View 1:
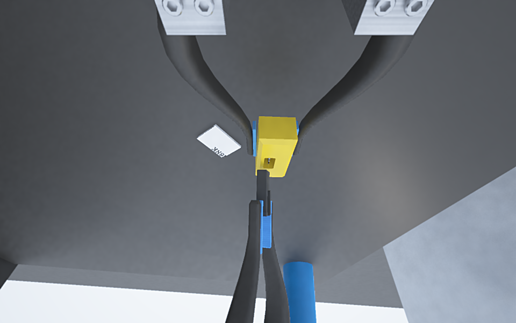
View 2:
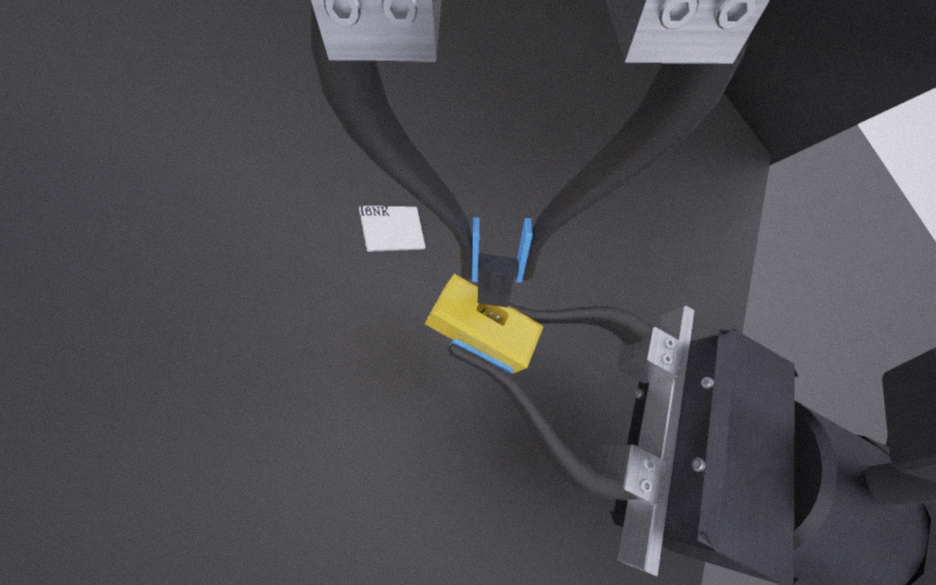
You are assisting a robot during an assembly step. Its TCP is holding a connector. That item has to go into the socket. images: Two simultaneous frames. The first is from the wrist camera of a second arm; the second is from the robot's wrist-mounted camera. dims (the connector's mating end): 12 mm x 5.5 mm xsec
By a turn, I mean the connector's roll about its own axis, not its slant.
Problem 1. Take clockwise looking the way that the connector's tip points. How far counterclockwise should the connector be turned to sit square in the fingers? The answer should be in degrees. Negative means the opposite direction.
10
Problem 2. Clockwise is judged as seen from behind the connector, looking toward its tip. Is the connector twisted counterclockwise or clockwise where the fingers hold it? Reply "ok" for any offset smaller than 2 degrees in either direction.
Clockwise
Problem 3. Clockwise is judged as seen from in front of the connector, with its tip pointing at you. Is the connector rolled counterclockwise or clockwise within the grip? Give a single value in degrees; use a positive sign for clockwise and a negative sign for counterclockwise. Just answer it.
-10
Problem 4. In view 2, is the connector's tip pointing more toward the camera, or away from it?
Away
